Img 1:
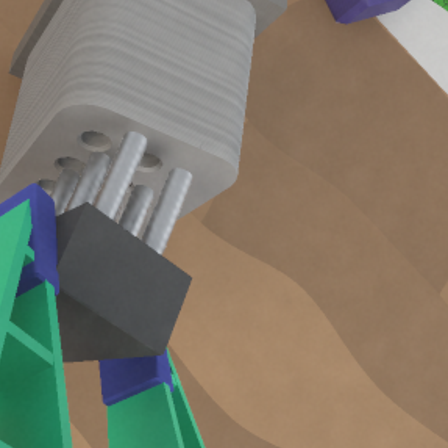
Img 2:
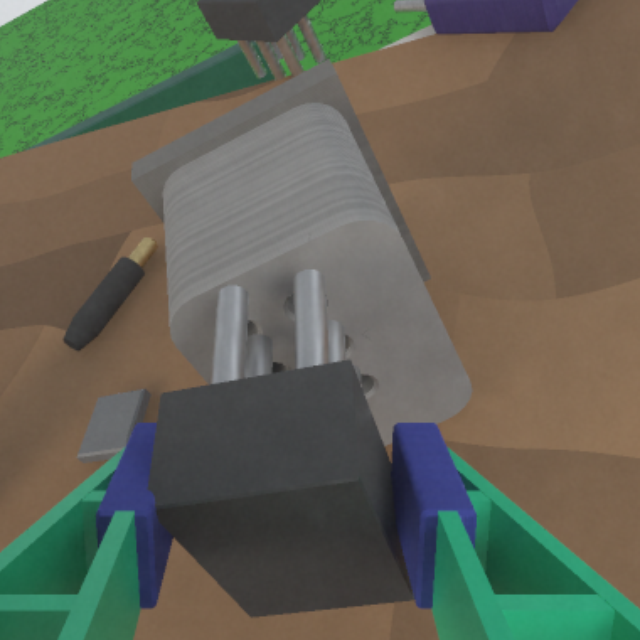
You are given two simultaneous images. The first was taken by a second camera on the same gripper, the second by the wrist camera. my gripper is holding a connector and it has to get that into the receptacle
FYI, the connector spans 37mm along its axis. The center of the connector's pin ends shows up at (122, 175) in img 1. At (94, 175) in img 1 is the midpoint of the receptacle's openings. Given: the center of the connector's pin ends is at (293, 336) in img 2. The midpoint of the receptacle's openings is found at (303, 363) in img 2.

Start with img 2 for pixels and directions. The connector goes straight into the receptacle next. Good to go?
No. Swing the connector's back end 10 degrees right and 6 degrees to the near side, pivoting on its leading end. Roll it 8 degrees counterclockwise, as seen from its back end. Shift the connector 11 mm to the far side. Then push it straight in.
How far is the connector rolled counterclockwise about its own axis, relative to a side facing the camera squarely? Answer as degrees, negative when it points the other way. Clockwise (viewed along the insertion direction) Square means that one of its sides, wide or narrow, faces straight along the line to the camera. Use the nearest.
16
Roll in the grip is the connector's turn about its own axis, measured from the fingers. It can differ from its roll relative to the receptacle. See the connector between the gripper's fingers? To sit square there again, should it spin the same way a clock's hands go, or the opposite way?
It should spin the same way as a clock's hands, by 17°.
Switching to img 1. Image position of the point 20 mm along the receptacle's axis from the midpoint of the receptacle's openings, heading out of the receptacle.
(78, 257)
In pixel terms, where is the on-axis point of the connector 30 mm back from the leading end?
(68, 299)
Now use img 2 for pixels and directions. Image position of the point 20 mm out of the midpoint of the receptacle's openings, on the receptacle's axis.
(325, 454)
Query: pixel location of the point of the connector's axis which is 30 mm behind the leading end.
(295, 510)
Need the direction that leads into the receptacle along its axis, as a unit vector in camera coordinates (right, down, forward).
[-0.16, -0.63, 0.76]
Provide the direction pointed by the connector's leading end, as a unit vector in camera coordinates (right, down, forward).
[0.00, -0.73, 0.68]
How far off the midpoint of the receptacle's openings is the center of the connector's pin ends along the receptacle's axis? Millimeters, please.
4 mm
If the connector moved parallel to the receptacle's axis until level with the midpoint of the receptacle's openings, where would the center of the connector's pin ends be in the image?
(289, 320)
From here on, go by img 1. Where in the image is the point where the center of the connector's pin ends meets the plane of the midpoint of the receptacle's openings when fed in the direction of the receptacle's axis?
(125, 159)
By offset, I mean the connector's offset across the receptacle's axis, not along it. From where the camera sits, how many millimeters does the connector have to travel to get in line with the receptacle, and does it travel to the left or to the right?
6 mm, to the left
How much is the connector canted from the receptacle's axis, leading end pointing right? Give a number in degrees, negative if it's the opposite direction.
12
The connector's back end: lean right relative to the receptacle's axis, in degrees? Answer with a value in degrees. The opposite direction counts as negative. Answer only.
-12
